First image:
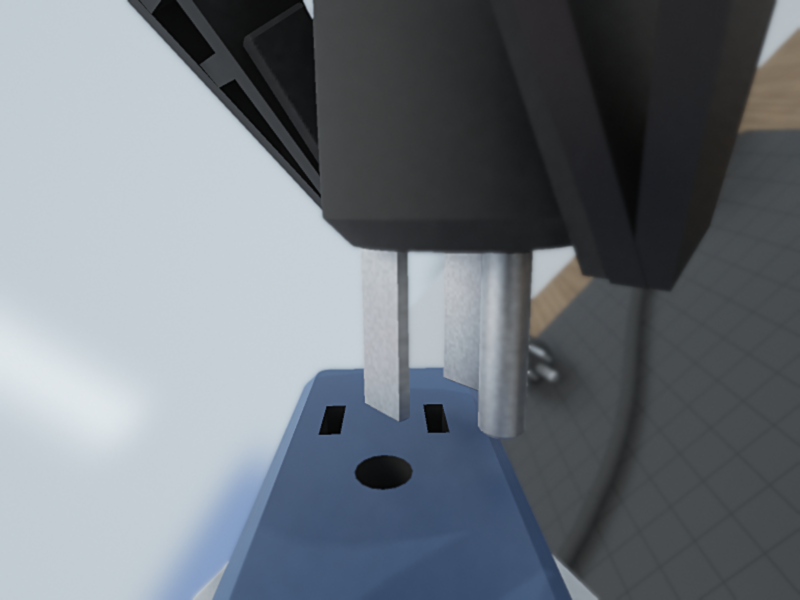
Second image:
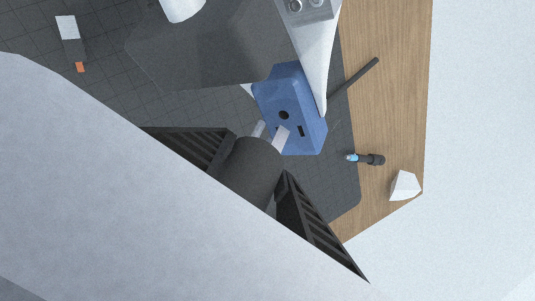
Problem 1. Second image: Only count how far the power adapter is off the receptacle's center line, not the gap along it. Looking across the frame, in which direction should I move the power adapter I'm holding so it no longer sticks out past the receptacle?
To the right.
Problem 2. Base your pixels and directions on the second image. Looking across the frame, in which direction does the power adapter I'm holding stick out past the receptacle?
To the left.
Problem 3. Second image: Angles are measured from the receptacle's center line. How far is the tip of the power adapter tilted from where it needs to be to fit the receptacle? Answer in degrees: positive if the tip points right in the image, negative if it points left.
-2°
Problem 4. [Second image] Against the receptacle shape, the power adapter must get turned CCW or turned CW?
CW
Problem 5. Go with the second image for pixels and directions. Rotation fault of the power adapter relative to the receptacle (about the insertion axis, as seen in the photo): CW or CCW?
CCW
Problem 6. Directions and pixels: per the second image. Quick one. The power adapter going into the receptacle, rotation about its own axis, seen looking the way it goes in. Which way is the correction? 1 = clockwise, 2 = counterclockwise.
1
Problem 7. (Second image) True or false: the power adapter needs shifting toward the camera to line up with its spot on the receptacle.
True
